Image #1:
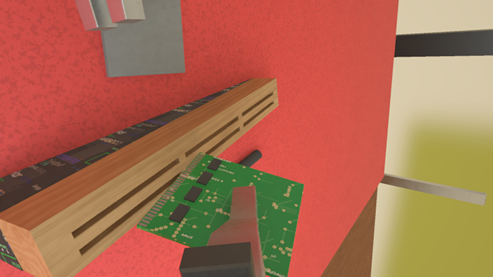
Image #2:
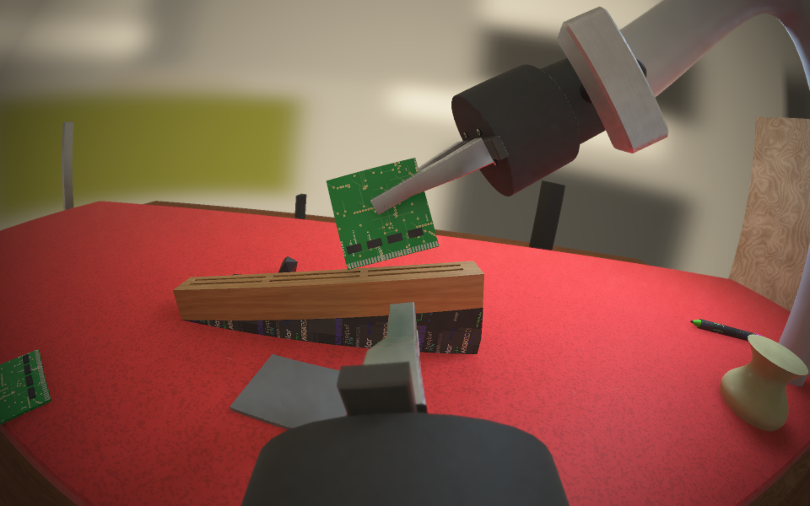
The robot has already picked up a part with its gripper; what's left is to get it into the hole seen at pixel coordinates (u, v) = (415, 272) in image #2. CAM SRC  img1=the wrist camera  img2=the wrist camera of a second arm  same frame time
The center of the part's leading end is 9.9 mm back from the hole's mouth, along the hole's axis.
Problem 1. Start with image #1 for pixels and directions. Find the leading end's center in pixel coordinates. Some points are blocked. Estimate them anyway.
x=173, y=183
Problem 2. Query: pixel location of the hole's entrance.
x=136, y=190
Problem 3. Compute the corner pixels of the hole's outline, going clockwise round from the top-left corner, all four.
x=72, y=232, x=179, y=157, x=180, y=162, x=74, y=238
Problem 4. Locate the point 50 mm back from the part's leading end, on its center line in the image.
x=270, y=214
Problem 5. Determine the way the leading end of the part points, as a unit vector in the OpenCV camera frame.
[-0.95, -0.28, 0.16]
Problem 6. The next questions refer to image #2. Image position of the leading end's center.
x=393, y=258
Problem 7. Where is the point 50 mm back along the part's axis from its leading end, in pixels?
x=375, y=186
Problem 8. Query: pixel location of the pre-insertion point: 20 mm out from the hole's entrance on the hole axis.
x=414, y=243
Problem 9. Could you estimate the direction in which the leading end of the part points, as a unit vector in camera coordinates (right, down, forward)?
[0.25, 0.97, -0.01]
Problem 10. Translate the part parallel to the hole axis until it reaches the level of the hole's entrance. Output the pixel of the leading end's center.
x=394, y=272
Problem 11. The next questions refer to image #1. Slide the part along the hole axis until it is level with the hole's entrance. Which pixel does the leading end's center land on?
x=158, y=180
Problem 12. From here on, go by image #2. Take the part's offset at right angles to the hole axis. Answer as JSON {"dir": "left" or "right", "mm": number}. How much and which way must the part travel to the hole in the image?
{"dir": "right", "mm": 15}
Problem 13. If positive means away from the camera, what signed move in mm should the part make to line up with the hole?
-2 mm
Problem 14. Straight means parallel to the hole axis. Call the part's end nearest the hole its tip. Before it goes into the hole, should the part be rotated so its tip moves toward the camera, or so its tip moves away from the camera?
It should be rotated so its tip moves away from the camera.
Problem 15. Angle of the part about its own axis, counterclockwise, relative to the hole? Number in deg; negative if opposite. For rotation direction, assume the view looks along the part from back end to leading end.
0
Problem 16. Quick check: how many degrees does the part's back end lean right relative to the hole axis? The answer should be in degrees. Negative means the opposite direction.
-12
